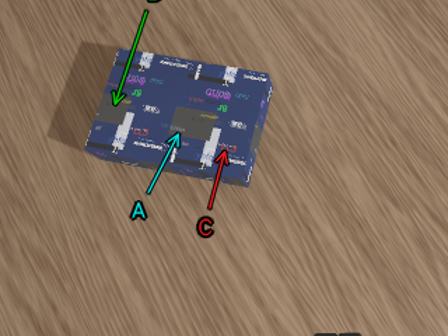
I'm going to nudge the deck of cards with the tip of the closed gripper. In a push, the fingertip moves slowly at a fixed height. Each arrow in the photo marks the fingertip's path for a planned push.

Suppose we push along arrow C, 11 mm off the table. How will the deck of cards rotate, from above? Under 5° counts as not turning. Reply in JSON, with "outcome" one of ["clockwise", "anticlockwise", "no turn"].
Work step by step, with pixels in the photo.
The push goes from (209, 208) to (224, 151).
In the photo, it goes mostly up.
The center of mass is at (183, 117).
The push's line passes right of the center of mass.
Pushing up, right of the center of mass, turns it counterclockwise.
Answer: {"outcome": "anticlockwise"}
